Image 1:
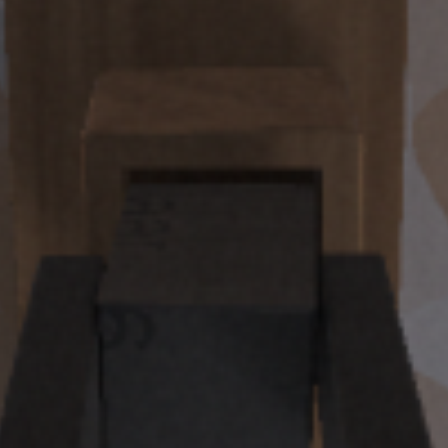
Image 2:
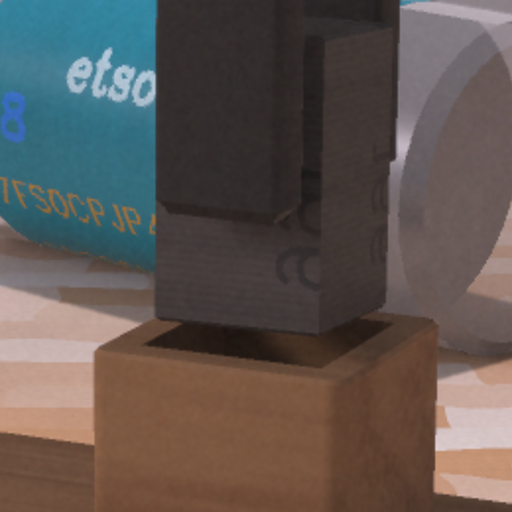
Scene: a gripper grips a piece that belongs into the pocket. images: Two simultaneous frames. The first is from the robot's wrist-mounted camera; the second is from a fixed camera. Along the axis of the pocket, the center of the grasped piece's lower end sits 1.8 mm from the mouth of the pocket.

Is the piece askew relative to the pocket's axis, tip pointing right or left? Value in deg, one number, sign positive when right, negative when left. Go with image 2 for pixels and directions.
0
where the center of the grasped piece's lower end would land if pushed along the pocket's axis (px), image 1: (223, 260)
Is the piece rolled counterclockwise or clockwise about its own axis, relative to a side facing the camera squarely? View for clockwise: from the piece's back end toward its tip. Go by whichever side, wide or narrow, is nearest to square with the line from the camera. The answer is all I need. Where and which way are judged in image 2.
clockwise
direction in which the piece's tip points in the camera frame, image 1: [0.07, -0.40, 0.91]
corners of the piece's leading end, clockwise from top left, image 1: (130, 181), (315, 183), (312, 351), (134, 348)
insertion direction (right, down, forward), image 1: [0.02, -0.38, 0.92]
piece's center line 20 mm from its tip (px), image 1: (209, 375)
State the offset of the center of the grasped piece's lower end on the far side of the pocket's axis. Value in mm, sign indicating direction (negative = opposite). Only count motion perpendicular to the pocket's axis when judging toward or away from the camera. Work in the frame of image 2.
-0.1
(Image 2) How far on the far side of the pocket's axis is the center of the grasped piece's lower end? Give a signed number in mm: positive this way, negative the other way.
-0.1
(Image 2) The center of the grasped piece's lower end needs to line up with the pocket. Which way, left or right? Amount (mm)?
left, 0.1 mm
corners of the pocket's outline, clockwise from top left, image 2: (140, 345), (224, 301), (395, 322), (321, 368)
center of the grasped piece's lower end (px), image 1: (223, 267)
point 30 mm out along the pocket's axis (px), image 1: (226, 422)
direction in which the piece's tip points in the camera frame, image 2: [-0.05, 0.98, 0.20]
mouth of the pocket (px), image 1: (222, 261)
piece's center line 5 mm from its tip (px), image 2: (273, 256)
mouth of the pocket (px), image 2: (271, 333)
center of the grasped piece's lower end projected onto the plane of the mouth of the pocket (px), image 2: (272, 334)
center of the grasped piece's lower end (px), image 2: (272, 314)
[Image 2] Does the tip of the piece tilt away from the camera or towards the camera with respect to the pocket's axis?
towards
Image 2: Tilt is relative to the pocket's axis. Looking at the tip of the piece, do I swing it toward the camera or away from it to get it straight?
Away
